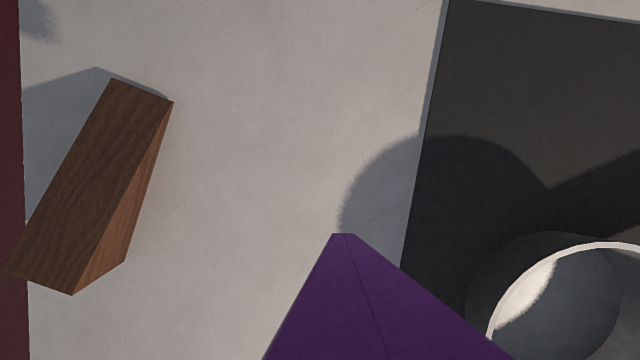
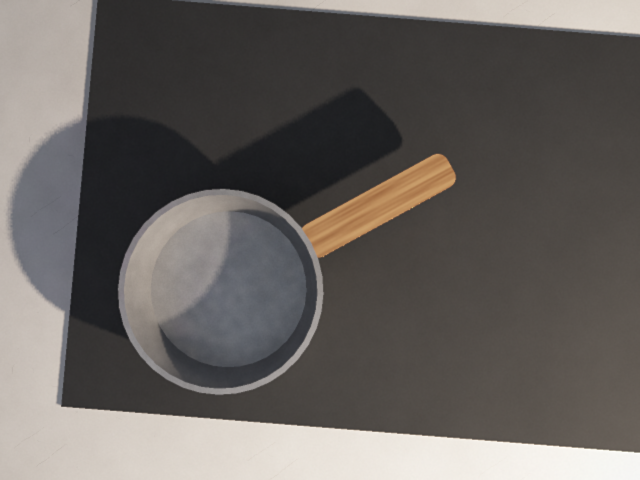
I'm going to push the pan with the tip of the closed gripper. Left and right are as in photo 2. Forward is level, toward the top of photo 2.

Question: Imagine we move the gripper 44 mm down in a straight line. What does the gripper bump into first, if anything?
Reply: Nothing
